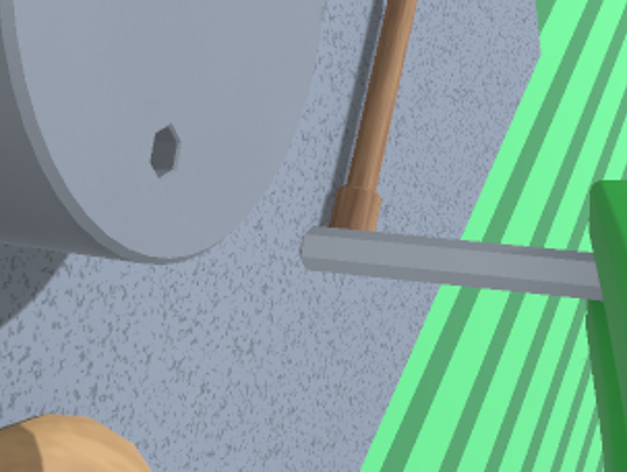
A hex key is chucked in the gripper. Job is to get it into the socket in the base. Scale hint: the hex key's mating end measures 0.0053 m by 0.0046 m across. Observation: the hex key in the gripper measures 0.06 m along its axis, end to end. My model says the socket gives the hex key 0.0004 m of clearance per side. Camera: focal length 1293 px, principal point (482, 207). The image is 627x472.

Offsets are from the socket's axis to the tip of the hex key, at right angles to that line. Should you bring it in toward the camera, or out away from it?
In toward the camera
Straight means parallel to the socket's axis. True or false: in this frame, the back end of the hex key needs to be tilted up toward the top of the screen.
False
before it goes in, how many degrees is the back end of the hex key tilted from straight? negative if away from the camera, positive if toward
-4°
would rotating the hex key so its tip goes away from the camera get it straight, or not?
yes
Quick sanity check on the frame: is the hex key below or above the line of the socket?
Below
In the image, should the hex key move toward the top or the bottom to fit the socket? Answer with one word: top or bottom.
top
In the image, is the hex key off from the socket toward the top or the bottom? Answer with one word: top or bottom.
bottom
